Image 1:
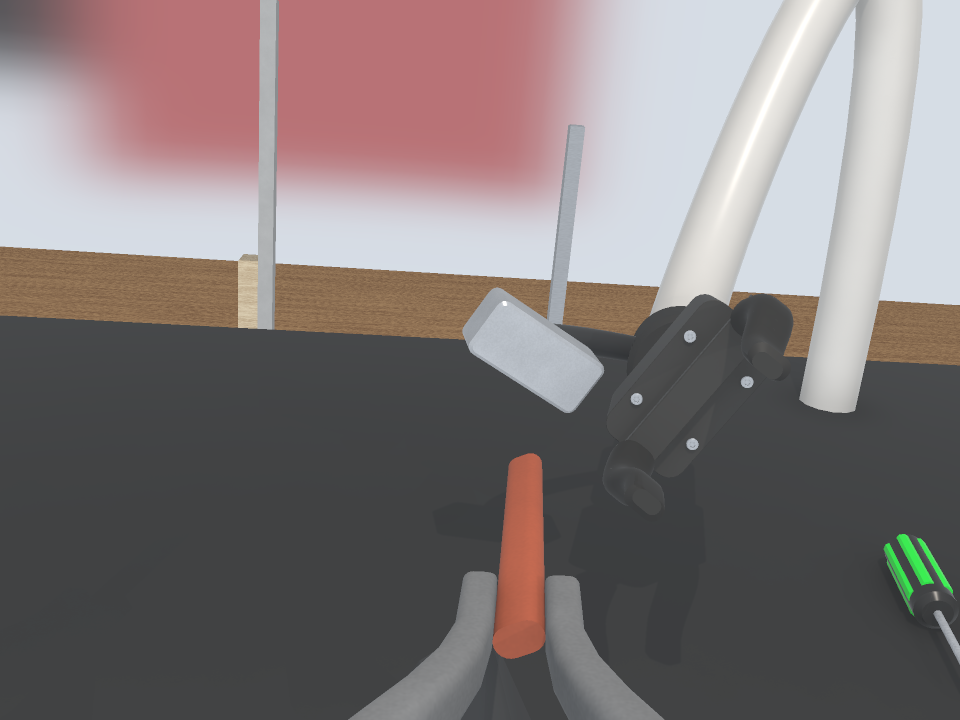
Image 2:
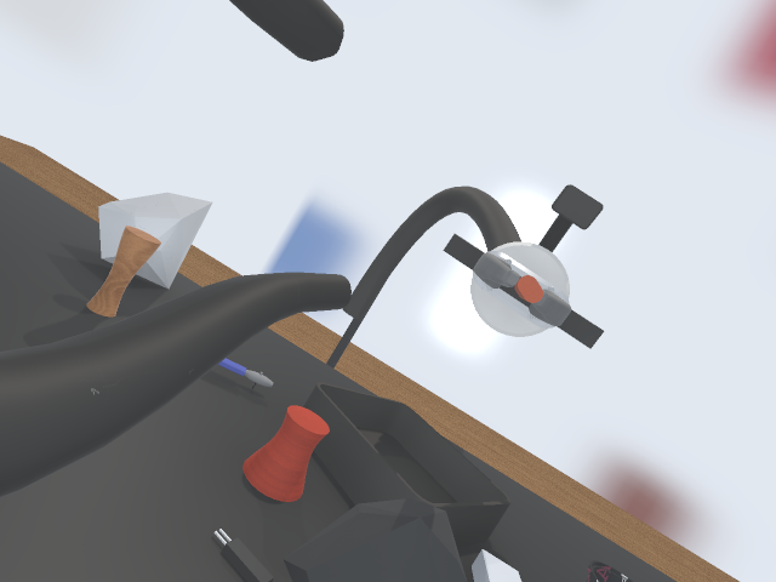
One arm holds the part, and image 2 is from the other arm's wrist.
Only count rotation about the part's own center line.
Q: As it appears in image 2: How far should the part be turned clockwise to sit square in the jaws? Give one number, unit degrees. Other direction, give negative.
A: -23
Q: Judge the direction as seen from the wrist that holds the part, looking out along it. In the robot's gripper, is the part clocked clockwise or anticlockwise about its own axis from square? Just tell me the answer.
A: anticlockwise
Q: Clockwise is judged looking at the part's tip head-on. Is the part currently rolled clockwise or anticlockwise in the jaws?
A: clockwise
